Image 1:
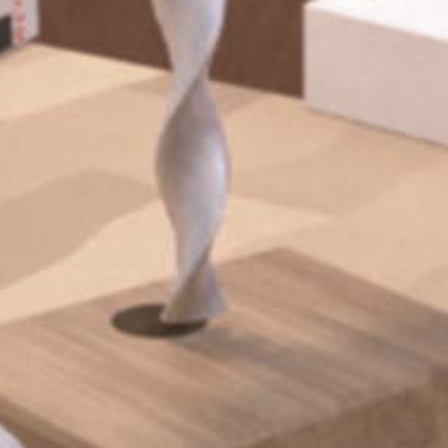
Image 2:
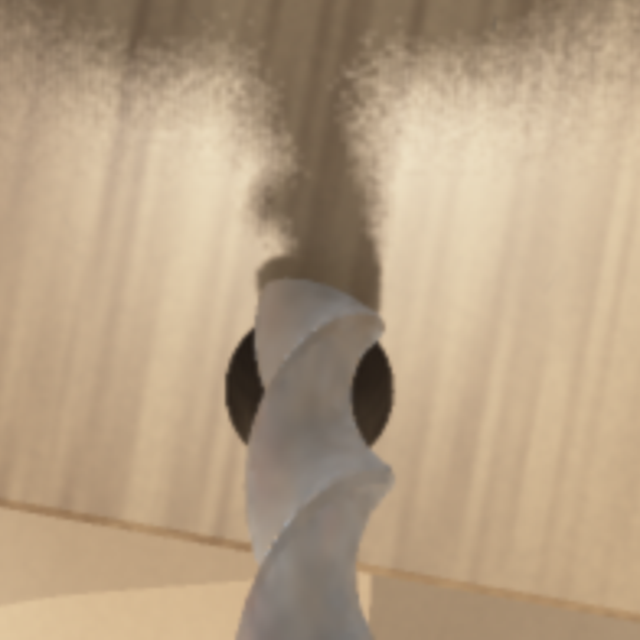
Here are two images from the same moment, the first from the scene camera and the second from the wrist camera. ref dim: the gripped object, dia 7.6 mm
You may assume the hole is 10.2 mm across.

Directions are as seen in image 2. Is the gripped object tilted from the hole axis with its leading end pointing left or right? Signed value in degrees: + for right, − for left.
0
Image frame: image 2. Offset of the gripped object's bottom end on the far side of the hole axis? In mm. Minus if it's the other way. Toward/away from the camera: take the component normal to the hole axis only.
-6
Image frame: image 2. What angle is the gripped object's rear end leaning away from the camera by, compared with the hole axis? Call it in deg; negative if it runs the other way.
0
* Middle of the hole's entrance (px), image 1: (159, 320)
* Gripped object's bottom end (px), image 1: (194, 314)
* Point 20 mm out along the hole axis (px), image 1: (154, 139)
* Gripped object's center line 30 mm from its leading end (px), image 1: (189, 32)
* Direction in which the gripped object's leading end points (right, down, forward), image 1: [-0.06, 0.91, 0.41]
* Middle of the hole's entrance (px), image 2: (309, 389)
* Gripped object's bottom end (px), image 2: (320, 313)
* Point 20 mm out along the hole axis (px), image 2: (307, 554)
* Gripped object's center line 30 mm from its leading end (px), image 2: (320, 567)
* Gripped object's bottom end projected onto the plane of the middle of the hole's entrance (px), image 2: (320, 298)
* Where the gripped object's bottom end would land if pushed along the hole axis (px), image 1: (195, 335)
